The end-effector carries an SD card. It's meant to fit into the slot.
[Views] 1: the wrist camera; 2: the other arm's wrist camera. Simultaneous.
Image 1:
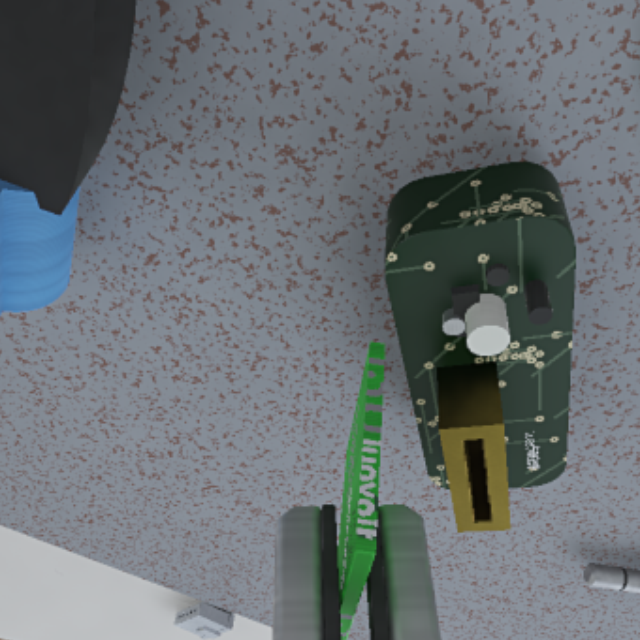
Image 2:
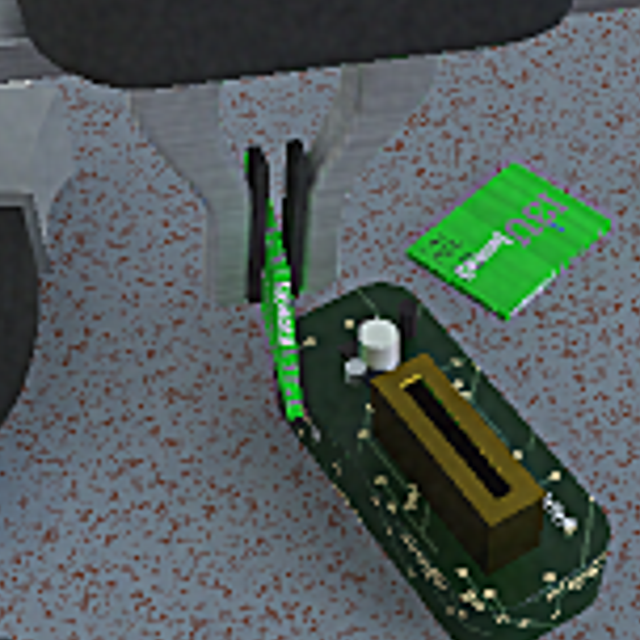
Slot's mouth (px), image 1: (478, 484)
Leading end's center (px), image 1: (364, 400)
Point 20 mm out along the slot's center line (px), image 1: (487, 592)
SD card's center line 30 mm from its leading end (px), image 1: (351, 587)
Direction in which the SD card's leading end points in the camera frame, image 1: [0.09, -0.74, 0.67]
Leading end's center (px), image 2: (280, 358)
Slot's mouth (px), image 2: (456, 435)
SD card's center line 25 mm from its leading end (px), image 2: (269, 245)
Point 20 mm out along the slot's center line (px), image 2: (461, 351)
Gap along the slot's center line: 1 mm
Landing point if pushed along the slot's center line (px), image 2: (281, 363)
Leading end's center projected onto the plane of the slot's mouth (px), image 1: (364, 392)
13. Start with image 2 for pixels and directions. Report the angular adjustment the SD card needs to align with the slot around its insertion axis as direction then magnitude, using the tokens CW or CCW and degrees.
CCW 19.9
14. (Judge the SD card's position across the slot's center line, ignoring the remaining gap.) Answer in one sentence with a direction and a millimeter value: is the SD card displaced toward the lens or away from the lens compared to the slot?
It is displaced 14 mm away from the lens.
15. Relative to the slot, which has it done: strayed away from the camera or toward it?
away
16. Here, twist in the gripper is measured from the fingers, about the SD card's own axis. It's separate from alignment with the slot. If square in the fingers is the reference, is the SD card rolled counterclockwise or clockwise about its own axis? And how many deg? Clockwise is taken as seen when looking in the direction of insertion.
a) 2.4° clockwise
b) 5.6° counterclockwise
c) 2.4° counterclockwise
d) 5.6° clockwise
d
